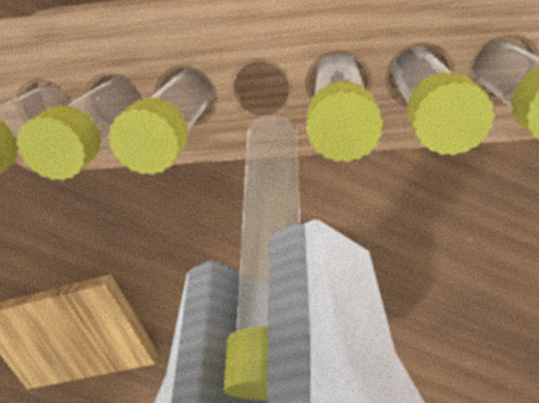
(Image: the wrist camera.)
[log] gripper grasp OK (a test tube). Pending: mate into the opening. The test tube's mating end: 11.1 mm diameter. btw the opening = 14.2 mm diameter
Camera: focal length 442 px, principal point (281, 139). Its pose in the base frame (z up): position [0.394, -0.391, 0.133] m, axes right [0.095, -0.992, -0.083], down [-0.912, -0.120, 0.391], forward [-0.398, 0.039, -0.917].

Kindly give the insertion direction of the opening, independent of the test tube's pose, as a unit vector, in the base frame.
[0.00, 0.00, -1.00]
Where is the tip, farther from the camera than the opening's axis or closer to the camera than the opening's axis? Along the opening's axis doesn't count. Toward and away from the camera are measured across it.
Farther
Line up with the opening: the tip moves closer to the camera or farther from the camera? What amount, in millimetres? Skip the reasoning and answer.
4 mm closer
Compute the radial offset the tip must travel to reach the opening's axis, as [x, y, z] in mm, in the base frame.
[5.1, 4.7, 0.0]
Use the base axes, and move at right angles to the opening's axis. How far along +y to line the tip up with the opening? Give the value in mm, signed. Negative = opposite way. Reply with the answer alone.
5
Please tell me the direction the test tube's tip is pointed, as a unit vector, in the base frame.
[0.44, 0.12, -0.89]
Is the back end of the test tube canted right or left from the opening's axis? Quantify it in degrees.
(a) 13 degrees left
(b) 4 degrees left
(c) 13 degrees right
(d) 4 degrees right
c
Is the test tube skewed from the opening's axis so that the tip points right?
No
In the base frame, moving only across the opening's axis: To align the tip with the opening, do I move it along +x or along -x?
+x
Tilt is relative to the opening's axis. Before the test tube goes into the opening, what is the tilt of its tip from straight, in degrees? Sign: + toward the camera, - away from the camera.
+24°
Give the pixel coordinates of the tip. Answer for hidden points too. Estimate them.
(272, 130)
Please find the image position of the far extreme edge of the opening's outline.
(252, 115)
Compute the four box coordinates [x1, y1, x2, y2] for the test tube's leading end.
[250, 115, 294, 144]
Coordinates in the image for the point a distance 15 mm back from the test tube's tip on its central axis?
(271, 184)
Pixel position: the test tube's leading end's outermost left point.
(250, 126)
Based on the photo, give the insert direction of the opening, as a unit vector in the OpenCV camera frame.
[0.08, -0.39, 0.92]
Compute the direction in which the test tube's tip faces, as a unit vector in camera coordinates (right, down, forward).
[-0.01, -0.76, 0.65]
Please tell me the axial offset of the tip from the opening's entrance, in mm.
13
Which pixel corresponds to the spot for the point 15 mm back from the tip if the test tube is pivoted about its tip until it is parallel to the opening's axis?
(264, 158)
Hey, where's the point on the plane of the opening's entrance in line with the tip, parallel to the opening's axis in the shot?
(277, 111)
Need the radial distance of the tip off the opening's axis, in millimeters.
7
